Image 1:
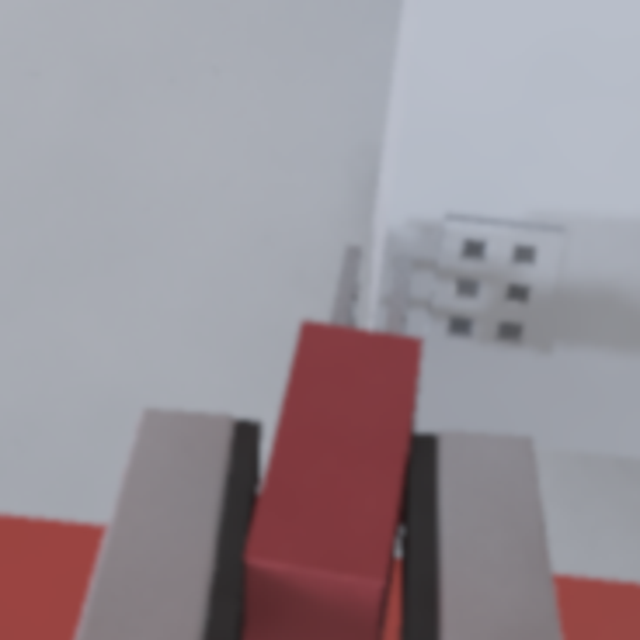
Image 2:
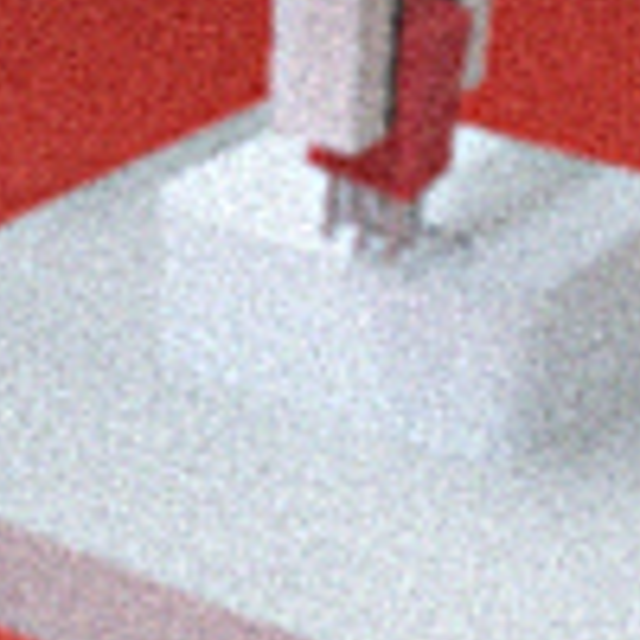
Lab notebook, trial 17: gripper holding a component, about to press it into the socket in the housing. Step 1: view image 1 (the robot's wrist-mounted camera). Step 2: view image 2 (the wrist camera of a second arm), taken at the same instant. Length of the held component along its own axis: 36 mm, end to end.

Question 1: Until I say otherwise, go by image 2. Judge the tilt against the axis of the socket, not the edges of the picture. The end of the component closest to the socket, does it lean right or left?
It leans left.

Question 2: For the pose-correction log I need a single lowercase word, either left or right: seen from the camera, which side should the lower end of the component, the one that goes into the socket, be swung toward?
right

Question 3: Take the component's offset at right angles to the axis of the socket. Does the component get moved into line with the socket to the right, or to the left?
right

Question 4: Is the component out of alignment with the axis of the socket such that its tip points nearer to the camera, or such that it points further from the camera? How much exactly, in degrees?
Further, 9°

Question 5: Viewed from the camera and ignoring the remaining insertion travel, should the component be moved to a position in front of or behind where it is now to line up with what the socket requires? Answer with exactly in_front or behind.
behind

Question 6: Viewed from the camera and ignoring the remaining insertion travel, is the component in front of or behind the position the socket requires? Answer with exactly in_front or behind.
in_front

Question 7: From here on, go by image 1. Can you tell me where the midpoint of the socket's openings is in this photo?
(493, 292)

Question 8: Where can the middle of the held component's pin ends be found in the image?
(377, 290)

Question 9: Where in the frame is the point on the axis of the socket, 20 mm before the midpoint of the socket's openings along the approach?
(500, 443)

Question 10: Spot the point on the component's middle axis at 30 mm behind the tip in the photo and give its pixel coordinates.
(324, 561)

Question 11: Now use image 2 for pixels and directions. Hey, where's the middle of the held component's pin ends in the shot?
(369, 242)

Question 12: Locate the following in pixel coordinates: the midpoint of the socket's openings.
(422, 237)

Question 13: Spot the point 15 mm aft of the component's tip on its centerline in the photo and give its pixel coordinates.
(380, 147)

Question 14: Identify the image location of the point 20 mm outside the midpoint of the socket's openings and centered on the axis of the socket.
(431, 103)

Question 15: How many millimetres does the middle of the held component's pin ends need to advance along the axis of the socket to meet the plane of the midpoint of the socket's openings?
3.0 mm

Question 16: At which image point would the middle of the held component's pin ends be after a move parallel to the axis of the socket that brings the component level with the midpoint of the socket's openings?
(368, 262)

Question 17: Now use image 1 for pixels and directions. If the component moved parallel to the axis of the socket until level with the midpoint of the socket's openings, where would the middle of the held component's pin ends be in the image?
(377, 270)
